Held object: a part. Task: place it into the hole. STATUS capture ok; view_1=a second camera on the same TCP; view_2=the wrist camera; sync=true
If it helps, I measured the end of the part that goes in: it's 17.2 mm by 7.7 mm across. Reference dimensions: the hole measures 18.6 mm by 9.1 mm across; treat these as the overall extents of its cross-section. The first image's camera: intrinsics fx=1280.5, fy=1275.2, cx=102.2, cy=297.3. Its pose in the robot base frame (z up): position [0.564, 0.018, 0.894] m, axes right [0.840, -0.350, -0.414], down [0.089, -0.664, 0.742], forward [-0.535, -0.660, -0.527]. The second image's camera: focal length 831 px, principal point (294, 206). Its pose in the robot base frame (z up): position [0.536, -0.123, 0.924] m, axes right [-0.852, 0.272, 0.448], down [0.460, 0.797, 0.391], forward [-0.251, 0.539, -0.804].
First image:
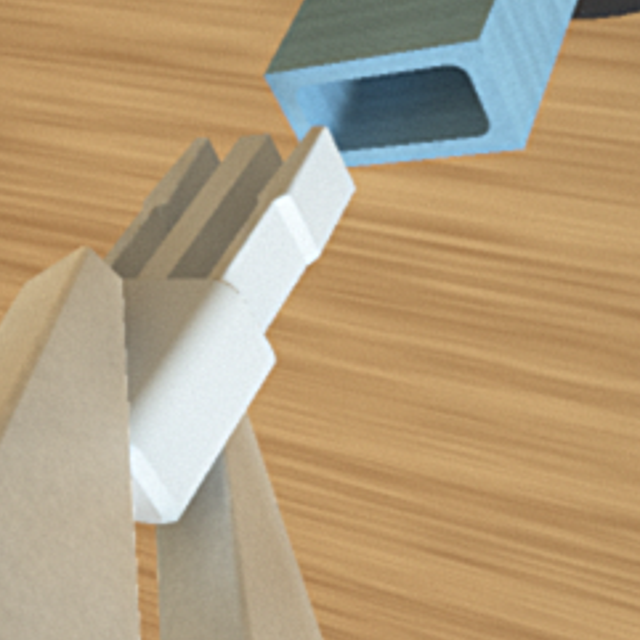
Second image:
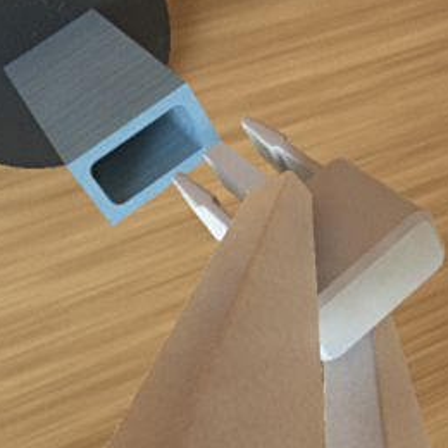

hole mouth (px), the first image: (389, 111)
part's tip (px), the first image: (273, 163)
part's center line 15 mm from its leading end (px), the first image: (201, 265)
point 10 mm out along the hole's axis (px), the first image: (358, 181)
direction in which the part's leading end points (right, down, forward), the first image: [0.50, -0.68, 0.53]
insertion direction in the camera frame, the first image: [0.41, -0.74, 0.53]
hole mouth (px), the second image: (149, 155)
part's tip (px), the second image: (221, 163)
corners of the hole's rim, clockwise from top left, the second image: (85, 168), (182, 100), (209, 143), (116, 209)
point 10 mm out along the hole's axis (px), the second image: (169, 177)
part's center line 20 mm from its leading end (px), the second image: (289, 217)
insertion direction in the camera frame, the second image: [-0.45, -0.39, 0.80]
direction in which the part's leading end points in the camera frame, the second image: [-0.53, -0.41, 0.74]
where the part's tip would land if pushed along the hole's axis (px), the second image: (198, 142)
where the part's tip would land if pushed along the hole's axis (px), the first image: (306, 96)
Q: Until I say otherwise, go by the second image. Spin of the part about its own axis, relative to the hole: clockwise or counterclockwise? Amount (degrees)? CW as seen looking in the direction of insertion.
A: 1° counterclockwise
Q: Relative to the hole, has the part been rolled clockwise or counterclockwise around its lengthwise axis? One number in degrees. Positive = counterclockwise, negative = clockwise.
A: +1
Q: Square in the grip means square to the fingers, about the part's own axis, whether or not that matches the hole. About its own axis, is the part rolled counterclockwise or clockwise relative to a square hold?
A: clockwise
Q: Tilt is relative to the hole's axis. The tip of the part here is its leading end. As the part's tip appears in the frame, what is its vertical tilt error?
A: Tip tilted up
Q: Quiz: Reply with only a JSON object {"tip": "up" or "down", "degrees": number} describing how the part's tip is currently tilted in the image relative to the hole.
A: {"tip": "up", "degrees": 3}
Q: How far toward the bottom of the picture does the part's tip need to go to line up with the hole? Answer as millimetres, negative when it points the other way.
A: +0.8
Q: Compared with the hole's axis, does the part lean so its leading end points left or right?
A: left
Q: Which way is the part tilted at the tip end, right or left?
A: Left
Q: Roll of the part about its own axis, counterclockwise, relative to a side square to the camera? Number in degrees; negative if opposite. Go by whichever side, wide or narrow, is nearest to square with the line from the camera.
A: -15
